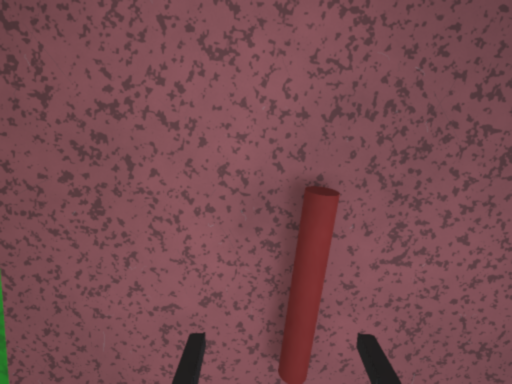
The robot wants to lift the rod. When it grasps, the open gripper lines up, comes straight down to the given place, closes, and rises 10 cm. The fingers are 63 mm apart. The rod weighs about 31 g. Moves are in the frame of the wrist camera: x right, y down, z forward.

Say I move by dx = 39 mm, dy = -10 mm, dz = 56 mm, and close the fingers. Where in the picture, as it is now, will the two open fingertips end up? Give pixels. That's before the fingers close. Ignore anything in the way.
(285, 276) and (390, 277)

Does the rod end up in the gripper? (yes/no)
yes
